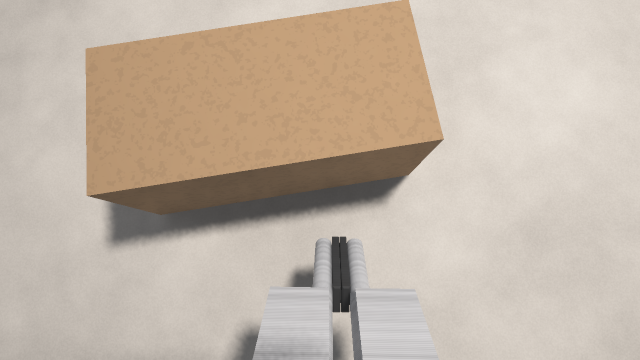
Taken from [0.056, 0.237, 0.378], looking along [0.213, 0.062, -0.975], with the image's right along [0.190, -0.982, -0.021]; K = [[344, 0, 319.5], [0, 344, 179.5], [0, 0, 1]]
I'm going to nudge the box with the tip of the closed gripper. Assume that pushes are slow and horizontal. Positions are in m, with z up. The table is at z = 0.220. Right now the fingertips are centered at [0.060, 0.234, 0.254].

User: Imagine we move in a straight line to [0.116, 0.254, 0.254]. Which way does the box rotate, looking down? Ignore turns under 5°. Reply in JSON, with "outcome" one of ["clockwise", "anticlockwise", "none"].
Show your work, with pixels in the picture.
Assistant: The push goes from [338, 247] to [312, 92].
In the picture, it goes mostly up.
The center of mass is at [269, 120]. Projected to the push's height, it's at [265, 111].
The push's line passes right of the center of mass.
Pushing up, right of the center of mass, turns it counterclockwise.
Answer: {"outcome": "anticlockwise"}
